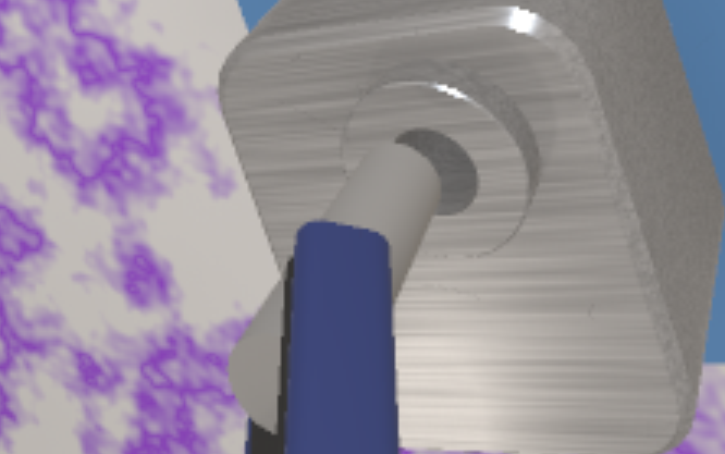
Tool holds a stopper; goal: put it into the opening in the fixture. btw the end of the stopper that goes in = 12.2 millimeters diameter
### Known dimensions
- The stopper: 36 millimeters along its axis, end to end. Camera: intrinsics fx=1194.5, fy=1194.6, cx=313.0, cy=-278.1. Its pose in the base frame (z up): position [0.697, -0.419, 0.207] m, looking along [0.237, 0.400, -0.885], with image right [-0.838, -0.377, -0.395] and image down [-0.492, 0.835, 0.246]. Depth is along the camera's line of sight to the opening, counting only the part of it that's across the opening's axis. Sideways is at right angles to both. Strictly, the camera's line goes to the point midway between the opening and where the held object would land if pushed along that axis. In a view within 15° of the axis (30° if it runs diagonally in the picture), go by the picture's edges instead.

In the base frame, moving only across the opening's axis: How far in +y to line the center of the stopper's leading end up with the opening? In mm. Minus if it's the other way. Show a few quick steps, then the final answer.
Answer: Move right ≈ 3.0 mm, along [-1.00, -0.03, 0.00]
Move away from the camera ≈ 3.8 mm, along [-0.03, 1.00, 0.00]
y: 3.0 × -0.03 + 3.8 × 1.0 = 3.7 mm
So: +3.7
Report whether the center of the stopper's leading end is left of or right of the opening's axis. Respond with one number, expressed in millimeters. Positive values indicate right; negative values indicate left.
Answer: -3.0
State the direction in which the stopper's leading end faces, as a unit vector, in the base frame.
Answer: [0.00, 0.00, -1.00]
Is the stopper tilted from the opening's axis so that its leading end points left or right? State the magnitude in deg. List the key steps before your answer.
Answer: Leading end at (400, 180)
10 mm back along its center line: (373, 229)
If it were straight, that would be at (373, 229)
The difference has a component of 0.3 px right
At about 8.49 px/mm, that's 0.3 / 8.49 = 0.0 mm
Its back end leans asin(0.0 / 10) = 0° that way
So: 0°
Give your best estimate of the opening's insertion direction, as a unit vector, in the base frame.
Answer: [0.00, 0.00, -1.00]
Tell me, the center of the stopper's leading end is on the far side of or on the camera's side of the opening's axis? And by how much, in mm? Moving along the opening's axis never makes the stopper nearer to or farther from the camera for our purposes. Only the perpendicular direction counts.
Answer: Camera's side, 3.8 mm
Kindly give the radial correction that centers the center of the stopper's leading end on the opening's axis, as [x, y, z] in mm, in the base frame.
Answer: [-3.1, 3.7, 0.0]
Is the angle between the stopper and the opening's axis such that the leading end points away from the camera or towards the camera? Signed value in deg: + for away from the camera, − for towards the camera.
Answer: 0
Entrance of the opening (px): (431, 172)
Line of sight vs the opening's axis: 39°
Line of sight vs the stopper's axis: 40°
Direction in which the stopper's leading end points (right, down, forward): [0.39, -0.25, 0.89]
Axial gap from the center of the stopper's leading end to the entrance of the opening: 9.5 mm
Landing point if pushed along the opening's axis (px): (423, 140)
